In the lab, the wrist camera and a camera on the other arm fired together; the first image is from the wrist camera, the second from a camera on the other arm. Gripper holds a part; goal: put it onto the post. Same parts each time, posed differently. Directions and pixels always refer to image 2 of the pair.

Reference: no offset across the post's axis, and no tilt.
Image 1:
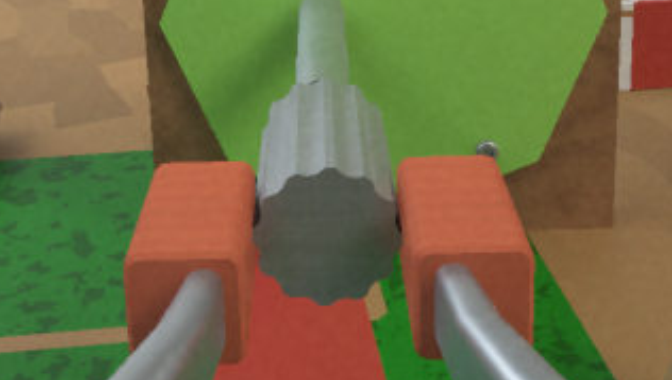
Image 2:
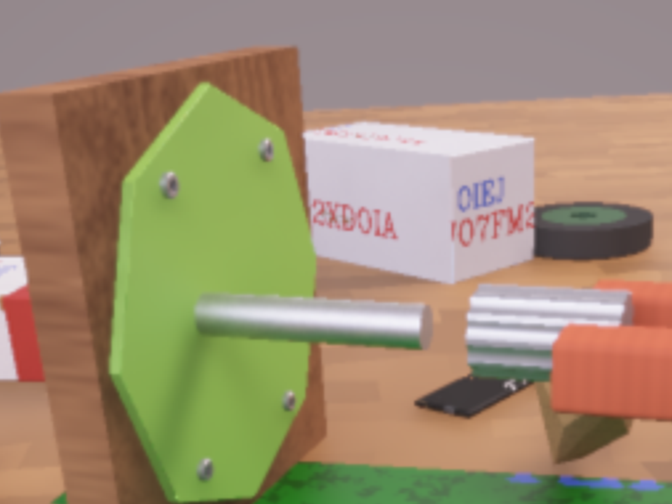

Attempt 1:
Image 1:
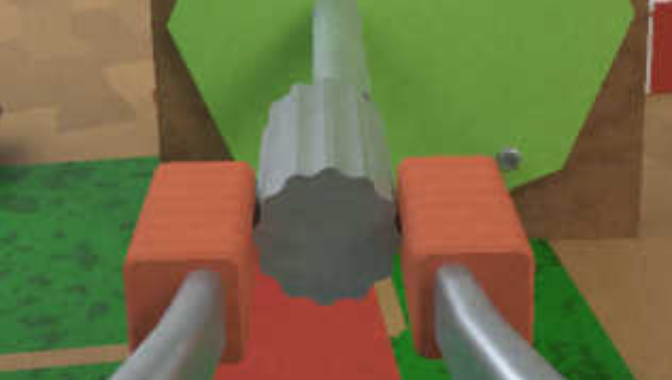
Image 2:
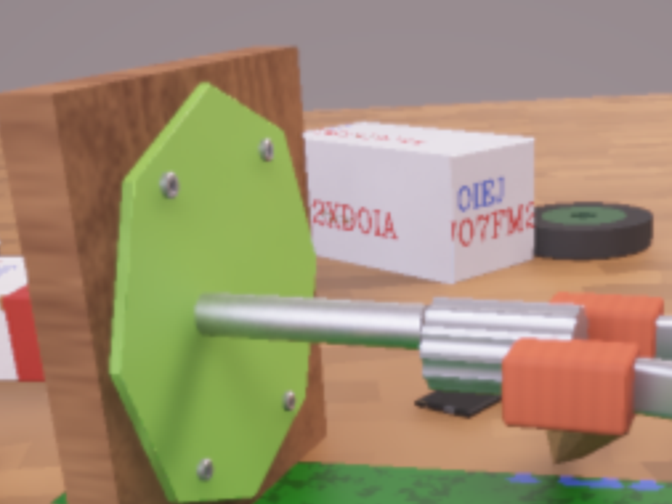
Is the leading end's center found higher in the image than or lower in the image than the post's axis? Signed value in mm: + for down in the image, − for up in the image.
2.5

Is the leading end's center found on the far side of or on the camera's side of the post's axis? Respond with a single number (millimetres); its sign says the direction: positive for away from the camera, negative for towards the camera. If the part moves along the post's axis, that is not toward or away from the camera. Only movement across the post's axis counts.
-1.7

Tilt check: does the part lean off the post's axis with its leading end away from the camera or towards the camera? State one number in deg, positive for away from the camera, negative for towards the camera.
0

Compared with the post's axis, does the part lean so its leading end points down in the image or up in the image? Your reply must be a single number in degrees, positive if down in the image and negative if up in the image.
0
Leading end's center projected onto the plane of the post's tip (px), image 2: [422, 342]
